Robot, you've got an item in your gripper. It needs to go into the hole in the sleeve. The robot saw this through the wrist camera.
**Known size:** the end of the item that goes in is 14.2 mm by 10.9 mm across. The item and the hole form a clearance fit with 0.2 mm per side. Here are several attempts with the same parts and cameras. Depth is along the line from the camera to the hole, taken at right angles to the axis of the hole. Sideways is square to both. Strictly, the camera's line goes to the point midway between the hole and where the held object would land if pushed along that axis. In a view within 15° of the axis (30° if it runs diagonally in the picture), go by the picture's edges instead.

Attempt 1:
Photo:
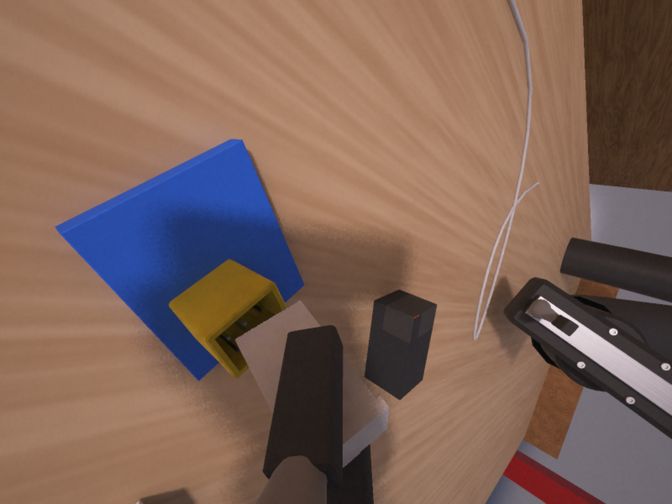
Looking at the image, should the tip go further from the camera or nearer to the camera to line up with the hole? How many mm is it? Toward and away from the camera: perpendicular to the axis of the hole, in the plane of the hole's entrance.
Nearer, 1 mm
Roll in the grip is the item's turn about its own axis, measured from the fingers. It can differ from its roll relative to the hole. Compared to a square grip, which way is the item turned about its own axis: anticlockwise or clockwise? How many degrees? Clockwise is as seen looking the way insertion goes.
Clockwise, 2.2 degrees
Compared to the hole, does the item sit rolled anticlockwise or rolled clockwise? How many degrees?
Clockwise, 0.9 degrees
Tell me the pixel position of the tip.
(275, 332)

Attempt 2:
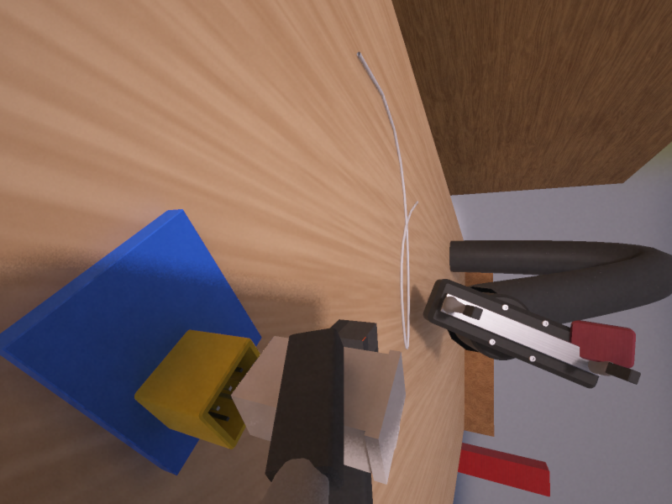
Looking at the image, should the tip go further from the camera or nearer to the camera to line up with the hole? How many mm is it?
Further, 4 mm
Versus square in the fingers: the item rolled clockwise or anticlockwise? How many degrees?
Clockwise, 8.7 degrees
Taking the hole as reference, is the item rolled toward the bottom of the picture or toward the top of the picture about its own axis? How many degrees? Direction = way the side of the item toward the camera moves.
Up, 8.7 degrees
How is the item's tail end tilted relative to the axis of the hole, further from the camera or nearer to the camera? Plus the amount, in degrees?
Further, 2.1 degrees
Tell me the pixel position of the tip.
(261, 382)

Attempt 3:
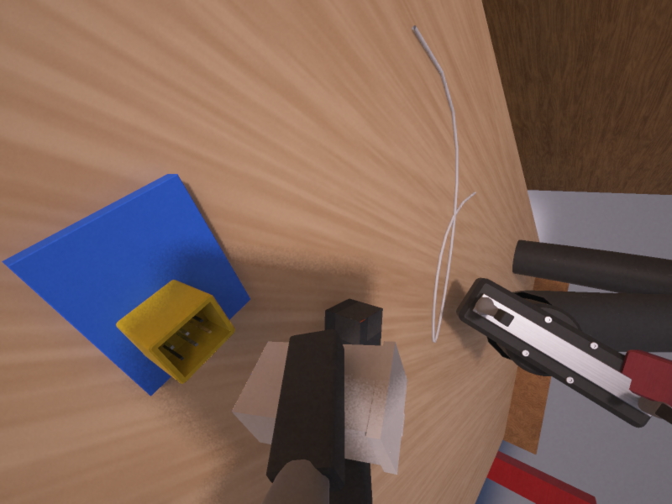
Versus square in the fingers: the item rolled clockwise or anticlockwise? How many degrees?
Clockwise, 0.4 degrees
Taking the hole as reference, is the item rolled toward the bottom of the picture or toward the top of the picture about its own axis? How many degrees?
0.0 degrees
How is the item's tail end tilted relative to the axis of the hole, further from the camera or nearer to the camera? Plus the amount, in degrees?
Further, 2.1 degrees
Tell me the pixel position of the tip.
(262, 389)

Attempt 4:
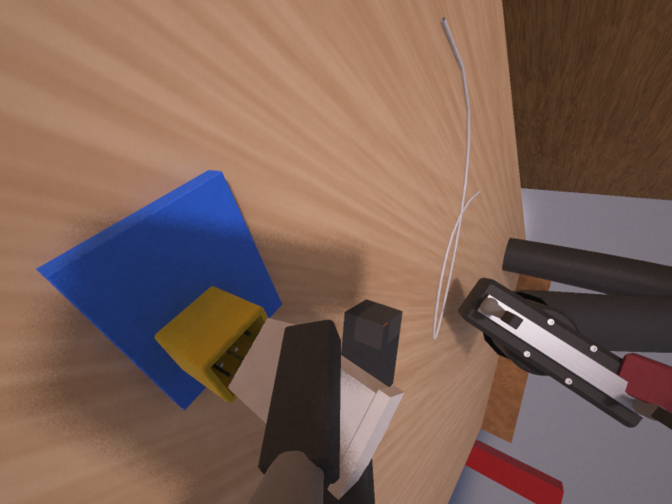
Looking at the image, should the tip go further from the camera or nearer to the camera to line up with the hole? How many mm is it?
Further, 5 mm
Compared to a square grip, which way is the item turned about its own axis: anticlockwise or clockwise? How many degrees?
Anticlockwise, 30.5 degrees
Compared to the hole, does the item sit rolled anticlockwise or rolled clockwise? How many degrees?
Anticlockwise, 31.3 degrees
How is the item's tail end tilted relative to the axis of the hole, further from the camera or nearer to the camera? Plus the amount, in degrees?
Further, 8.0 degrees
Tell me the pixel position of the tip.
(264, 352)

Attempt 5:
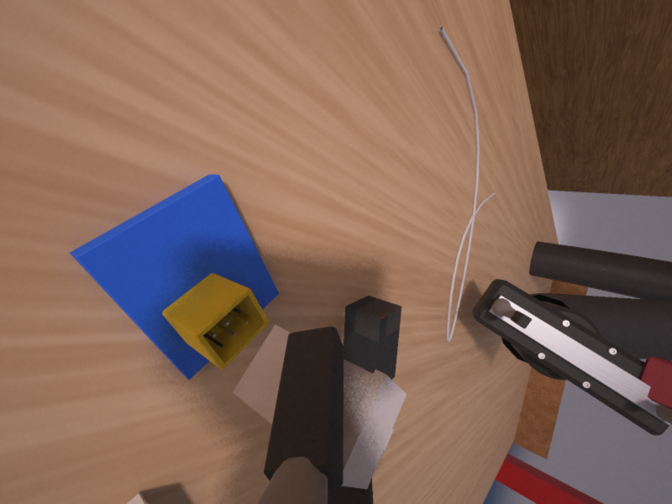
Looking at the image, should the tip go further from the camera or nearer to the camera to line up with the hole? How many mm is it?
Further, 5 mm
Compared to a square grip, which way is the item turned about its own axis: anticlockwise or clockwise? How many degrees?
Anticlockwise, 17.5 degrees
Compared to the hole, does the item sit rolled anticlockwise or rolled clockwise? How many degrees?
Anticlockwise, 17.5 degrees
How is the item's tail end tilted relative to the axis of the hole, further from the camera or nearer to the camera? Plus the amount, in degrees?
0.0 degrees
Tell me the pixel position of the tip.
(269, 365)

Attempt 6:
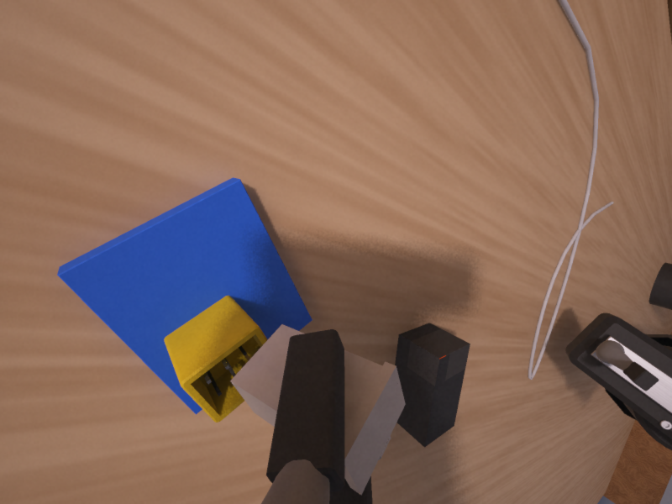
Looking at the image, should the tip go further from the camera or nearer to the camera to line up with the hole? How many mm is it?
0 mm
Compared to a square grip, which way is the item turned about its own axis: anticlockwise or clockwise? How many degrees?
Clockwise, 1.2 degrees
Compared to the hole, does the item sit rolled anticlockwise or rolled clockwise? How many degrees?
Clockwise, 1.2 degrees
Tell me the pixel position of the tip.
(267, 367)

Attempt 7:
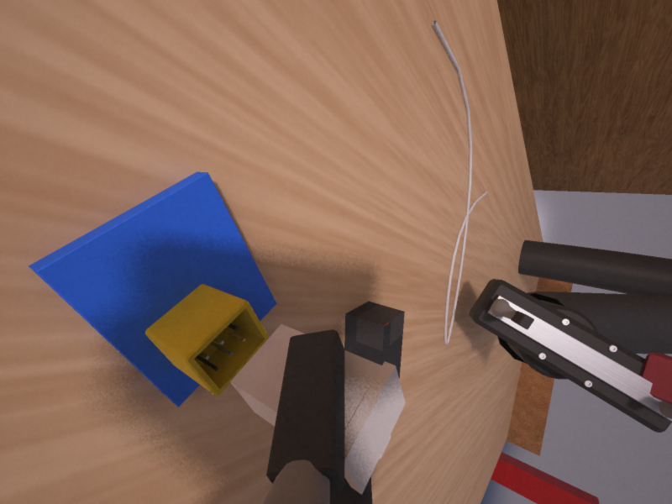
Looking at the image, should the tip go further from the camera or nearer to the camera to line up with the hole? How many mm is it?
0 mm
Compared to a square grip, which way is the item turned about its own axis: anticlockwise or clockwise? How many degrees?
0.0 degrees
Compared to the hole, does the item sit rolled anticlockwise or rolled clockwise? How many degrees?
0.0 degrees
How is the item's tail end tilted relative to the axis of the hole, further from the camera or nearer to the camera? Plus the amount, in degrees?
0.0 degrees
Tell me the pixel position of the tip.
(267, 366)

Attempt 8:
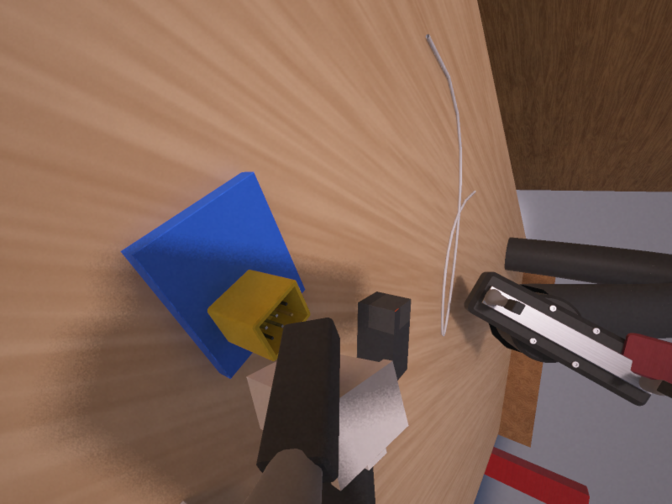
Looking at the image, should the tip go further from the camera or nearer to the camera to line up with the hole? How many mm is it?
Further, 6 mm
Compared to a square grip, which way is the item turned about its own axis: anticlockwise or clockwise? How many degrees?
Clockwise, 24.2 degrees
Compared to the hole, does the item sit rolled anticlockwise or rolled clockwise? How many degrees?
Clockwise, 25.1 degrees
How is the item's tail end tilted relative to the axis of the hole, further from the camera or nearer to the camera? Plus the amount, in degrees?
Nearer, 21.0 degrees
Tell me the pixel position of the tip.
(282, 385)
